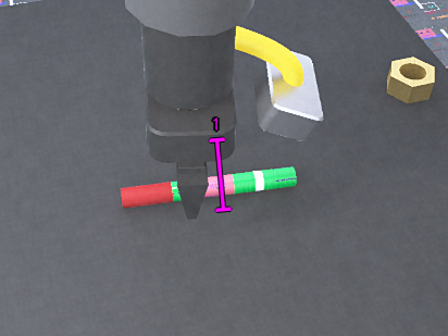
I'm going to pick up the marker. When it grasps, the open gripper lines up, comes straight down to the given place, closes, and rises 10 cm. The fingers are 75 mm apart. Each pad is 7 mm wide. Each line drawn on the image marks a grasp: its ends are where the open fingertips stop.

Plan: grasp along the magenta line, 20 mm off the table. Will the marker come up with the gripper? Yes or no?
No
